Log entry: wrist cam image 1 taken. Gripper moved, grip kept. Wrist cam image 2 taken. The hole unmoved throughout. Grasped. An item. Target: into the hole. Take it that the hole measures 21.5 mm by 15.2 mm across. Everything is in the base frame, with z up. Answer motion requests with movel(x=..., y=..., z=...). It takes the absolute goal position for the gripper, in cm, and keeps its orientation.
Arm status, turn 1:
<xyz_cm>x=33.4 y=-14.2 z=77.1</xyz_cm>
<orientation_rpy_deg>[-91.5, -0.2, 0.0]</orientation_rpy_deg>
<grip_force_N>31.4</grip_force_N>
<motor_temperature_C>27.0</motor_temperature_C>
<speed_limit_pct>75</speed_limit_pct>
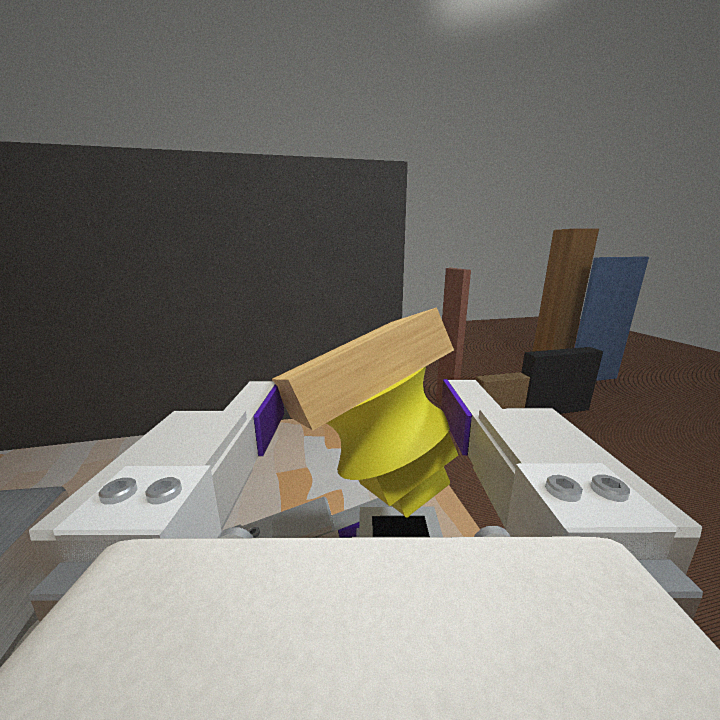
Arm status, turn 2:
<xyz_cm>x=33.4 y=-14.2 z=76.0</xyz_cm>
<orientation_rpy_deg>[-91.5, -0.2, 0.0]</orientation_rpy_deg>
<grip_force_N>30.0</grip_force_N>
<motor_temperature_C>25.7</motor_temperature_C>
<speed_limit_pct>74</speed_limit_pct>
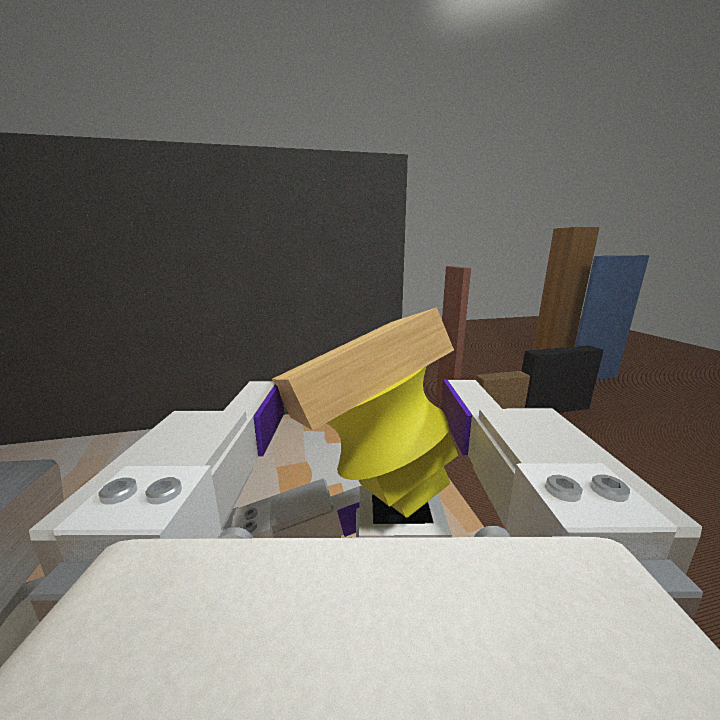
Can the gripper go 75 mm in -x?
movel(x=25.9, y=-14.2, z=76.0)
